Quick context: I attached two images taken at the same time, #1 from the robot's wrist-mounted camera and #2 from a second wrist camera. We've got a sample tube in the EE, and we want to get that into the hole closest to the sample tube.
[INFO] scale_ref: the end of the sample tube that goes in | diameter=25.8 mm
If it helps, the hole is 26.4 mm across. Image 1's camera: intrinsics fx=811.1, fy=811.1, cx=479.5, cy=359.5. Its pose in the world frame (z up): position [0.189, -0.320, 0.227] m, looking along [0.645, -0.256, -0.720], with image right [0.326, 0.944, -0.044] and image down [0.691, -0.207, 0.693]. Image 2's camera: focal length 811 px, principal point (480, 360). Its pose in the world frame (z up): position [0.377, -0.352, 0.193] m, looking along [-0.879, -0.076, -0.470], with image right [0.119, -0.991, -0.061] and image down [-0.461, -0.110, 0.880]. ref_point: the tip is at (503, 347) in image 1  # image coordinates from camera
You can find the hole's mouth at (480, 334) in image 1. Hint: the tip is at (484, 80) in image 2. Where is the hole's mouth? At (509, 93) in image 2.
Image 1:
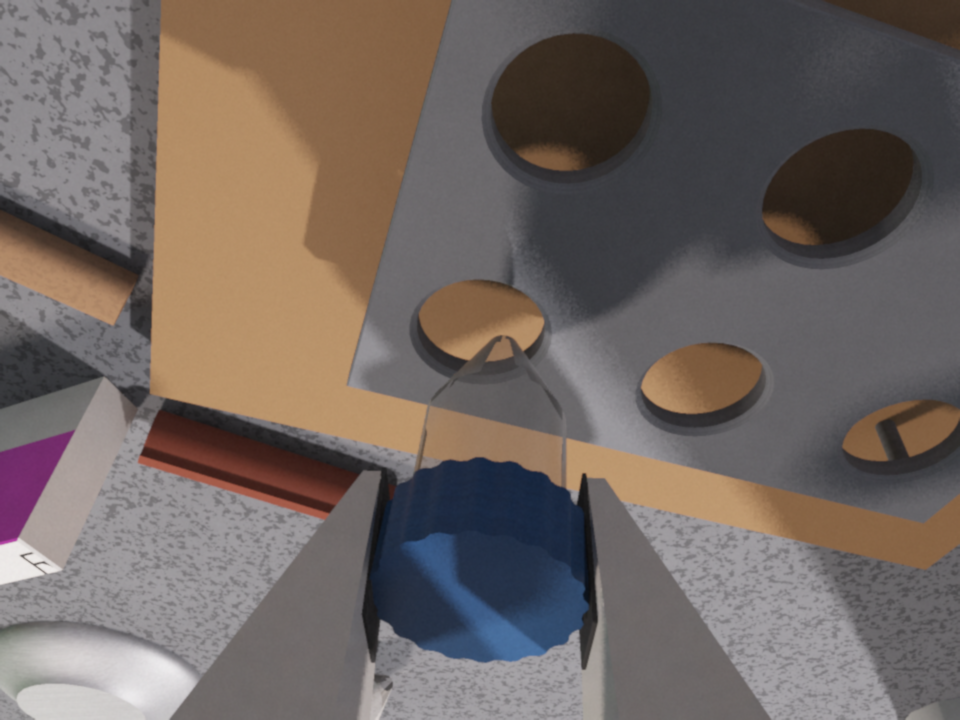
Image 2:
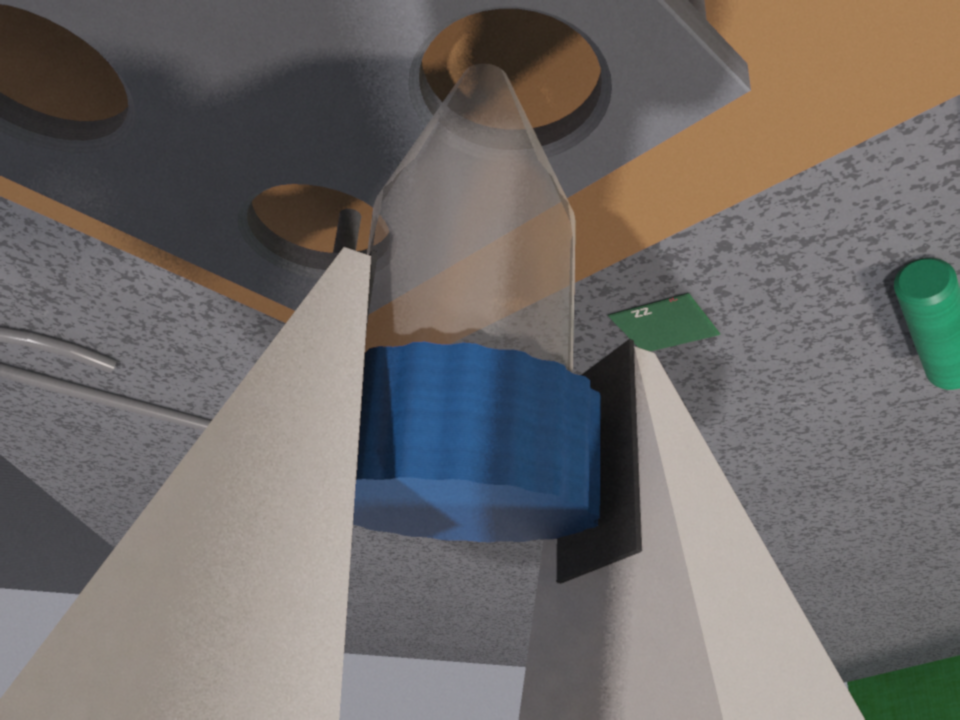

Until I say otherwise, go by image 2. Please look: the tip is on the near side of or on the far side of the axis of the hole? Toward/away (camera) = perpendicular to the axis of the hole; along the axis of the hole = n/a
near side
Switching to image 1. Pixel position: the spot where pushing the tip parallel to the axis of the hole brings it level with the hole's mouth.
(503, 342)
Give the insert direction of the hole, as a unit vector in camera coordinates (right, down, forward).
[0.04, -0.69, 0.72]
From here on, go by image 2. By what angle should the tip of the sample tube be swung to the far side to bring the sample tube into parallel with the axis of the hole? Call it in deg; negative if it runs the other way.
6
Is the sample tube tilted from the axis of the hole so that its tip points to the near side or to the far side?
near side
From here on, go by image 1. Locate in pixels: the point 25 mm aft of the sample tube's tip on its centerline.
(494, 432)
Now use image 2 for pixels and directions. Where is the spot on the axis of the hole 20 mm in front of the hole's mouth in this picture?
(502, 202)
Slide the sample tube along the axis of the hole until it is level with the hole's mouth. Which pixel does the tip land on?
(485, 71)
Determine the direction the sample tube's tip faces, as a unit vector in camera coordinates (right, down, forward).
[0.06, -0.92, 0.38]
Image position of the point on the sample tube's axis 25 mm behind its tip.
(473, 235)
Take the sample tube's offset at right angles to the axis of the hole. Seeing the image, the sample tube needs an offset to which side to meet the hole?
The right
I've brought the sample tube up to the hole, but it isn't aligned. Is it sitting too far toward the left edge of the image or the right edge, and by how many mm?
The left edge, 4 mm
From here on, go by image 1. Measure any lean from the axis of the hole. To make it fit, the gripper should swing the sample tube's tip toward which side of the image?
Left
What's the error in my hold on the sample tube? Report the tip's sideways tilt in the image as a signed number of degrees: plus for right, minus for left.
2°
